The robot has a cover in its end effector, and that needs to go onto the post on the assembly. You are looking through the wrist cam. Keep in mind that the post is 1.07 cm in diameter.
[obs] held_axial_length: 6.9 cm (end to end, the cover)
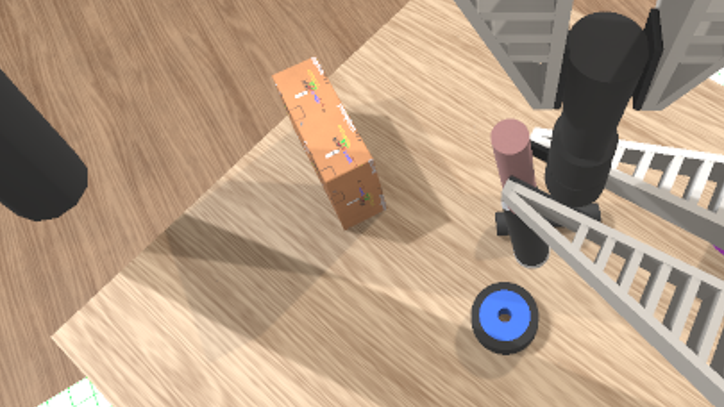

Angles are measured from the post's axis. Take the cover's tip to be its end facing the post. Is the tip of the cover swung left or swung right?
It's swung left.
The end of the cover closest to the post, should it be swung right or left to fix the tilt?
It should be swung right.
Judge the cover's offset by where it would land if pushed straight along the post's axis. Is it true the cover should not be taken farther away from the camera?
No
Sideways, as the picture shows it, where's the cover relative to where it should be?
Too far right
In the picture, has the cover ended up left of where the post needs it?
No
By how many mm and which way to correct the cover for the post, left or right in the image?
16 mm left
